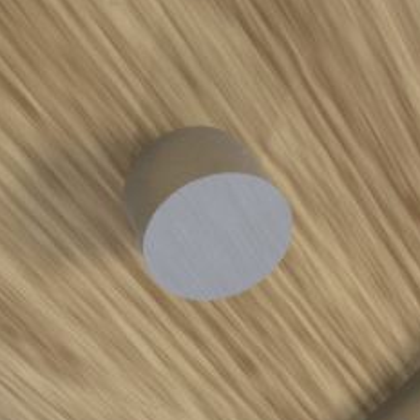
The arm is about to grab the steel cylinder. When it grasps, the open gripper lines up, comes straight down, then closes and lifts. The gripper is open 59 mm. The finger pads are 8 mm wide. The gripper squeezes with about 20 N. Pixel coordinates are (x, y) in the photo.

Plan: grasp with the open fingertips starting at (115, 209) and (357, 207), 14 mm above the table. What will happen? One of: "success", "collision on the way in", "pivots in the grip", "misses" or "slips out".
success
